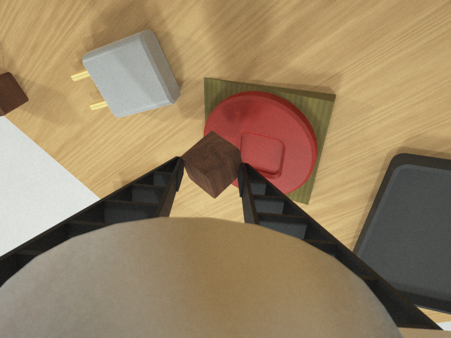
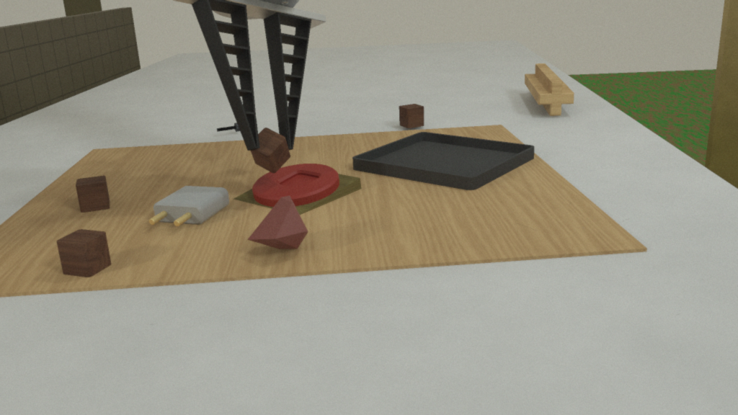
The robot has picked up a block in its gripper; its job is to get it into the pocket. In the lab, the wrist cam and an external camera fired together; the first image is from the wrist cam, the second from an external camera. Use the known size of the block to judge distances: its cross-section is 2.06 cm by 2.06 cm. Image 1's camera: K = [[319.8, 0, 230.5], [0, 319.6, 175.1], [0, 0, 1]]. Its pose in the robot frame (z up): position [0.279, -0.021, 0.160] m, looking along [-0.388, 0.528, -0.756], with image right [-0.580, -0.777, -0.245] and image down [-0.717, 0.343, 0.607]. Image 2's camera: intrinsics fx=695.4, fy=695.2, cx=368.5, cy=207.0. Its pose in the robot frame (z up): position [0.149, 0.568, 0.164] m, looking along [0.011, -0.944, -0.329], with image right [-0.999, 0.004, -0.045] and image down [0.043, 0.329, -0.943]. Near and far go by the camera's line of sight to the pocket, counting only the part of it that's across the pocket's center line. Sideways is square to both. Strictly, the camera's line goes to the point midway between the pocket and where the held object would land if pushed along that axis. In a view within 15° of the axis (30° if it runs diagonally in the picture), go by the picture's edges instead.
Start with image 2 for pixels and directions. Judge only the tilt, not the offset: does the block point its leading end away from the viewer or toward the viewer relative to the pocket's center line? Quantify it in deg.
30 degrees away
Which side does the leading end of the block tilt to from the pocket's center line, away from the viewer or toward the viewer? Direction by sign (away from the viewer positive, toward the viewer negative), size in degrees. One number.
+30
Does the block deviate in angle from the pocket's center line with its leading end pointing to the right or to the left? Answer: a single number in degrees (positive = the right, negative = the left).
+4
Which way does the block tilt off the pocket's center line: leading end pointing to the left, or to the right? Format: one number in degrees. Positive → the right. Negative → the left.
+4
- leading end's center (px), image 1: (227, 151)
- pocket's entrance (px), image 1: (259, 156)
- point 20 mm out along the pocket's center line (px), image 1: (247, 176)
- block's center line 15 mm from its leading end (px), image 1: (206, 170)
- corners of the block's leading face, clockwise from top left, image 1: (210, 129), (239, 149), (244, 173), (217, 154)
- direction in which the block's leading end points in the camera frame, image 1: [0.69, -0.65, 0.32]
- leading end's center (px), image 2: (272, 159)
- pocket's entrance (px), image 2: (299, 178)
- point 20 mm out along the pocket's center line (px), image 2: (294, 154)
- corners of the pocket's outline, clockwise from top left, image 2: (276, 182), (298, 170), (321, 174), (299, 186)
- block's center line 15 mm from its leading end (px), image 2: (268, 146)
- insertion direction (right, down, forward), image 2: [0.12, 0.90, 0.42]
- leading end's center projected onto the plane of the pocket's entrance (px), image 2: (277, 182)
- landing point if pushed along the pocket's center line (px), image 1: (240, 133)
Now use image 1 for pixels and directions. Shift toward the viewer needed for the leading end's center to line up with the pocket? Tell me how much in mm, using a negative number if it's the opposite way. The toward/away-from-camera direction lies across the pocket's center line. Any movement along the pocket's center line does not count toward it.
-6
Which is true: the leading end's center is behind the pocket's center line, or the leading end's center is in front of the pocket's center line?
in front
